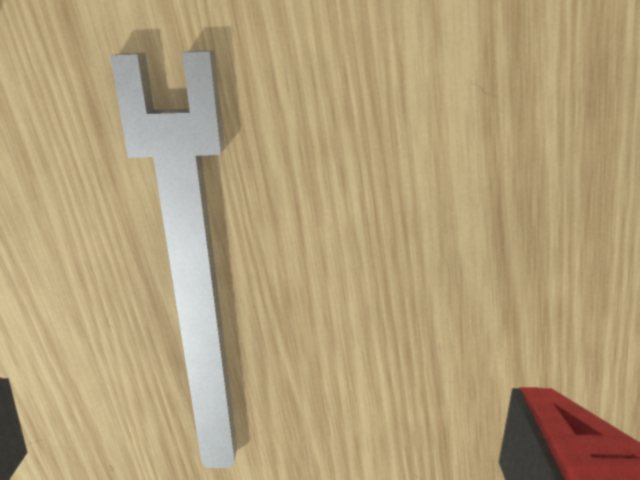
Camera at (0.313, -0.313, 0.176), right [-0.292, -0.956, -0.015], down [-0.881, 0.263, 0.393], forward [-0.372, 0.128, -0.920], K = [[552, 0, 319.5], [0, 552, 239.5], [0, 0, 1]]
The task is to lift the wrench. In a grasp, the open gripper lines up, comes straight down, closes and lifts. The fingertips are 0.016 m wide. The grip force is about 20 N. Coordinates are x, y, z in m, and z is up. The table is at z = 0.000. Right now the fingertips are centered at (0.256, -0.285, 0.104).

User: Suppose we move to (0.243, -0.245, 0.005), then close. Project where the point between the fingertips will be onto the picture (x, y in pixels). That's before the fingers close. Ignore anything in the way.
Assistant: (197, 274)

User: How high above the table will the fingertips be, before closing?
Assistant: 0.005 m

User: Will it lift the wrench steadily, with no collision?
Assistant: Yes
